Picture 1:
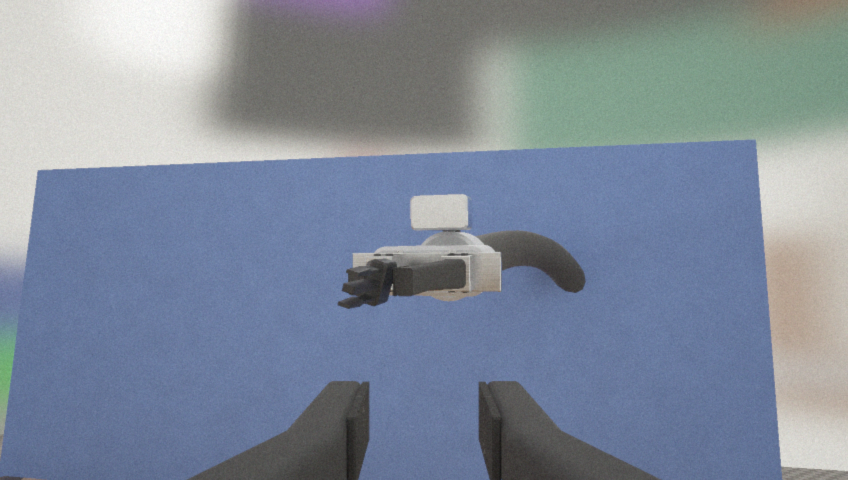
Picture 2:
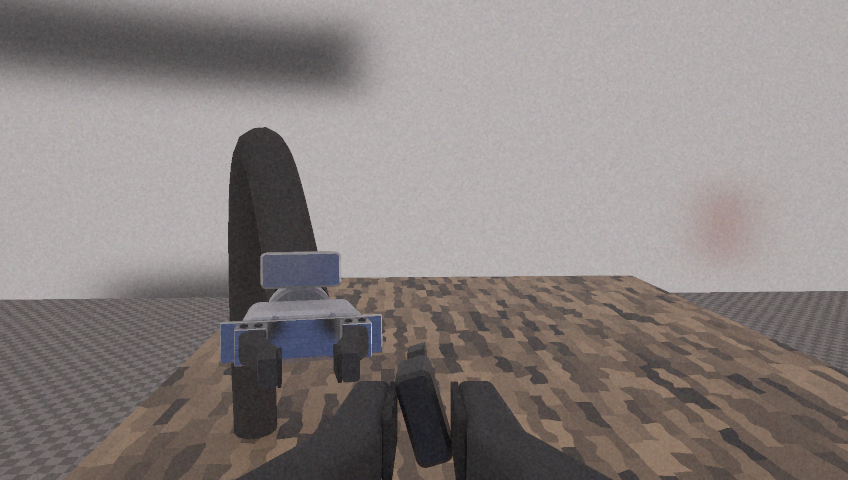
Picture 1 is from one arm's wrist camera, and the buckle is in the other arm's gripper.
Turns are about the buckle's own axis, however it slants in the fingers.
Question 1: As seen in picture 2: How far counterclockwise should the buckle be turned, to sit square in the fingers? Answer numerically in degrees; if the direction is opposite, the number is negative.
-16

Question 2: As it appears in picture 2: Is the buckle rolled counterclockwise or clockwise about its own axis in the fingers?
Counterclockwise

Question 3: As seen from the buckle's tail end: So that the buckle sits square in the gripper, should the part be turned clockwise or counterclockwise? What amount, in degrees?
16° clockwise

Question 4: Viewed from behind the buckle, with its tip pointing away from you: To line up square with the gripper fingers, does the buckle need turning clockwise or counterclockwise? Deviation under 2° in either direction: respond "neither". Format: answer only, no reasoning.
Clockwise
